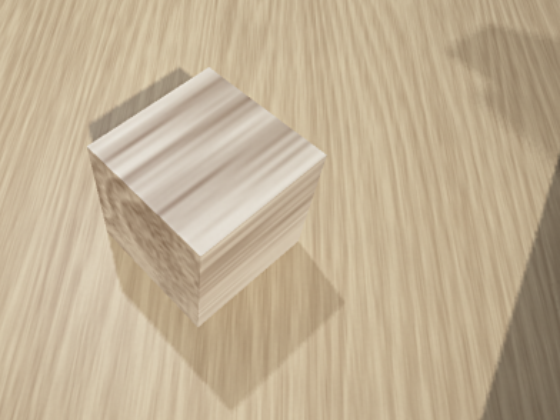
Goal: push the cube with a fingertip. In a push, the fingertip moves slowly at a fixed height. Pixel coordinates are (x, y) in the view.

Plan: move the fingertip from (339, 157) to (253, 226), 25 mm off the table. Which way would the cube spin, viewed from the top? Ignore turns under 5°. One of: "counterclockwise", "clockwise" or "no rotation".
clockwise
